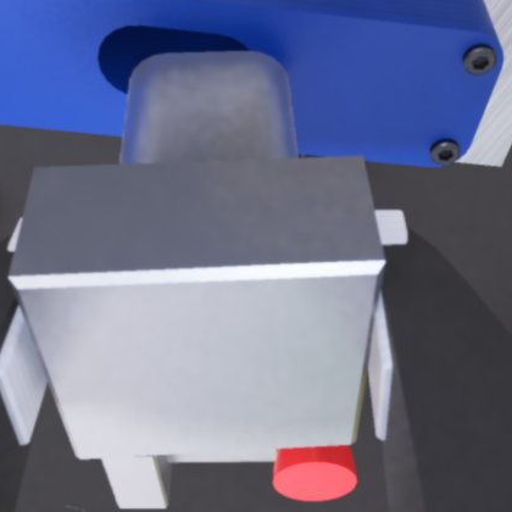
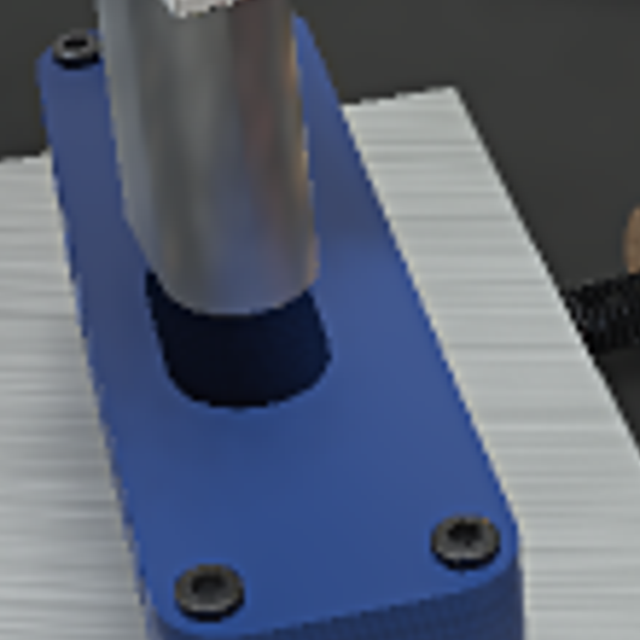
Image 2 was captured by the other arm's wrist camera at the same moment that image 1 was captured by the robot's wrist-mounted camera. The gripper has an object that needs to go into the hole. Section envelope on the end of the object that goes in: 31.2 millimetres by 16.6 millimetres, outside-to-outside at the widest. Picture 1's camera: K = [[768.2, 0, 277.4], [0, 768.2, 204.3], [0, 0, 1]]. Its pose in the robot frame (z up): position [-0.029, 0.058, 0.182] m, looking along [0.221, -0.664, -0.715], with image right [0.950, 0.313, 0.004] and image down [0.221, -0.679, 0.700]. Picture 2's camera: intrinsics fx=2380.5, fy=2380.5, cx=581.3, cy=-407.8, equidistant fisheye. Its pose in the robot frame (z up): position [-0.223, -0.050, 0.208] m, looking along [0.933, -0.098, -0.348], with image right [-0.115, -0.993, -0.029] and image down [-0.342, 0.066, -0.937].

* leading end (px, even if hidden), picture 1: (209, 84)
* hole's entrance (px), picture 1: (178, 67)
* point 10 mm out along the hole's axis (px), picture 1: (173, 97)
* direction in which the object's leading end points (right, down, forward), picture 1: [-0.06, -0.71, 0.70]
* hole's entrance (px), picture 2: (235, 315)
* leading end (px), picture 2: (220, 246)
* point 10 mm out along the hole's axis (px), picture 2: (225, 240)
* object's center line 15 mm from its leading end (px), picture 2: (205, 125)
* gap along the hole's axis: 4.6 mm
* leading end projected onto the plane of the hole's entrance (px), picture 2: (225, 280)
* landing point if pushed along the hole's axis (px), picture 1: (211, 70)
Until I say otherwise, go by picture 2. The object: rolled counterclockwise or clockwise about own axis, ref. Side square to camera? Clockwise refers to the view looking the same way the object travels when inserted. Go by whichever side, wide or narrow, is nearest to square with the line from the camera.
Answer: counterclockwise
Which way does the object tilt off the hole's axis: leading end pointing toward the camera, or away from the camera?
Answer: toward
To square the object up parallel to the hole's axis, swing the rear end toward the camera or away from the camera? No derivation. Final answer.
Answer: toward
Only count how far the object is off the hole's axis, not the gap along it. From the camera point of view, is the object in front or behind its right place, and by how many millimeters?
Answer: Behind, 6.6 mm
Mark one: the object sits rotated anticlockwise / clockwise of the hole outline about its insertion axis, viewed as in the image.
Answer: anticlockwise
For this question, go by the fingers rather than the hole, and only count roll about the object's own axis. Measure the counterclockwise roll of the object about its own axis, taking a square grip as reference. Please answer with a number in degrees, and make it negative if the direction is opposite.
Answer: -2
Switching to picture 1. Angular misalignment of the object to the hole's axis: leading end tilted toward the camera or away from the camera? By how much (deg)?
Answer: 0 deg
